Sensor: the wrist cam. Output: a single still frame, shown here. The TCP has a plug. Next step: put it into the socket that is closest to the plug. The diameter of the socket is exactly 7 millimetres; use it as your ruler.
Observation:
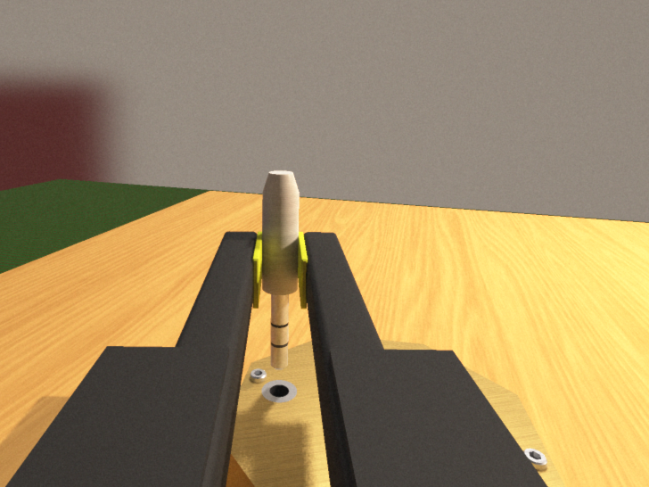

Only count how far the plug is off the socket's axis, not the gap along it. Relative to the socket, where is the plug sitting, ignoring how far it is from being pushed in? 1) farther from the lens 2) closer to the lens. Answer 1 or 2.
1
